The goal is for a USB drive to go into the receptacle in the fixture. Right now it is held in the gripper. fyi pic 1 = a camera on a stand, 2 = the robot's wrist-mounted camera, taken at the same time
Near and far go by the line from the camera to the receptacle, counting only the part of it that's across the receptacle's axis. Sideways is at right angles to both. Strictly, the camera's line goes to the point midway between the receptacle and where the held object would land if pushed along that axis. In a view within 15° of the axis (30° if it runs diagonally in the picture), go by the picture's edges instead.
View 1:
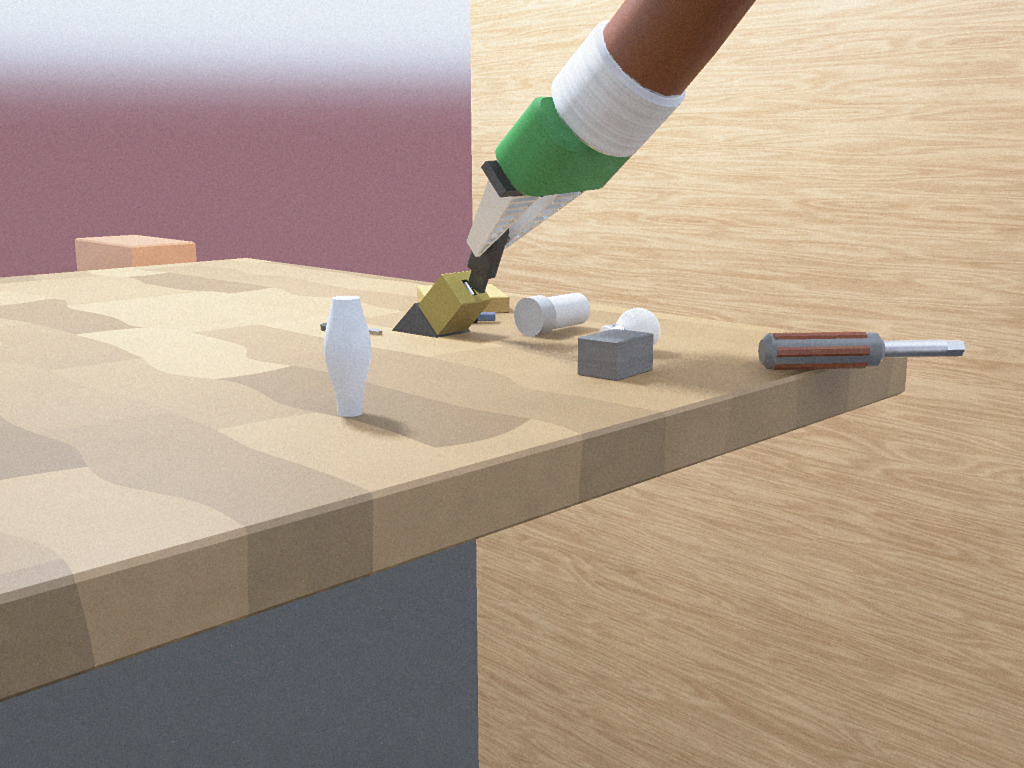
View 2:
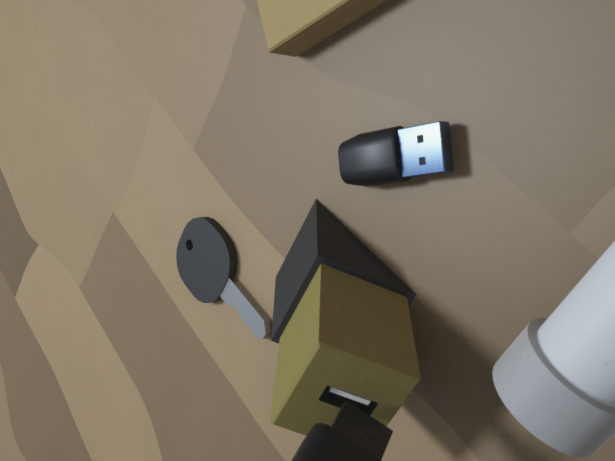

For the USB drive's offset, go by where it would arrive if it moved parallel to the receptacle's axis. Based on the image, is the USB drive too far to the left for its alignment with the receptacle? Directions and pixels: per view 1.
No

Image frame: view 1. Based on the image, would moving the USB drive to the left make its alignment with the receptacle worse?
No

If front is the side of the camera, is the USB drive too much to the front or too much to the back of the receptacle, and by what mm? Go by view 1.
Too much to the front, 2.0 mm.

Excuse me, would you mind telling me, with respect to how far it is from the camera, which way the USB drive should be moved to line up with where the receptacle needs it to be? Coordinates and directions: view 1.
Farther from the camera

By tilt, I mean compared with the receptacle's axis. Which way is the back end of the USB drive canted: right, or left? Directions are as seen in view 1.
It's canted left.

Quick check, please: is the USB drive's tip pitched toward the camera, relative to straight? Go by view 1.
Yes

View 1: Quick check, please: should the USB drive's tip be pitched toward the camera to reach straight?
No
